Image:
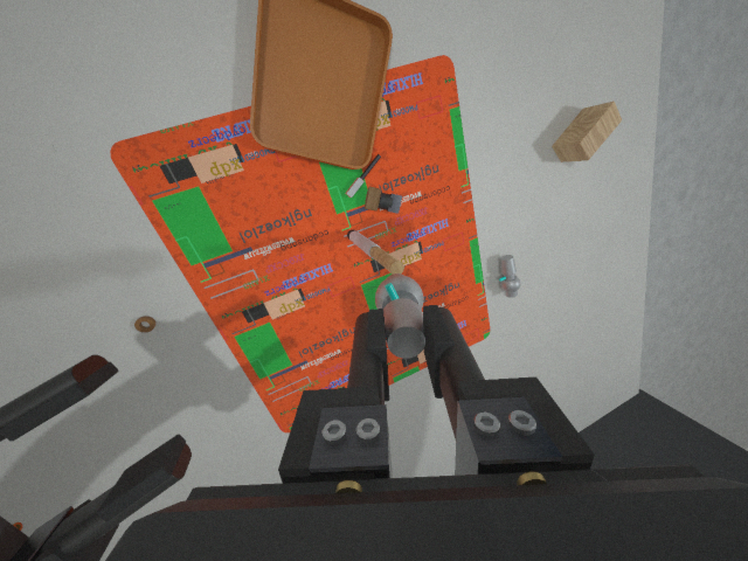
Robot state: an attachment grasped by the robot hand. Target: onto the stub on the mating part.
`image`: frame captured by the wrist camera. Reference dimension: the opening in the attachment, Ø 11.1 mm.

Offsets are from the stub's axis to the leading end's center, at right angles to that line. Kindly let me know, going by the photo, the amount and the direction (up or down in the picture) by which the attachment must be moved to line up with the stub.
Up, 2.4 mm
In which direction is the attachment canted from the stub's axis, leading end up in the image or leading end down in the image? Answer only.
Up
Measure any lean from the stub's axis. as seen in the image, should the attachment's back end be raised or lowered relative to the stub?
it should be raised.
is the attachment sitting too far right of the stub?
no
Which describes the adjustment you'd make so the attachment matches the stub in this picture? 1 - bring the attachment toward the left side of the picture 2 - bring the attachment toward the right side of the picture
2
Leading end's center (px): [396, 285]
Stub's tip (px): [397, 268]
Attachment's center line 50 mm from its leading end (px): [404, 328]
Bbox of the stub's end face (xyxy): [390, 261, 404, 275]
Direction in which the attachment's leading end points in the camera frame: [0.01, -0.38, 0.92]
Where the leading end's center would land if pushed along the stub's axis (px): [383, 273]
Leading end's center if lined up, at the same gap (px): [412, 280]
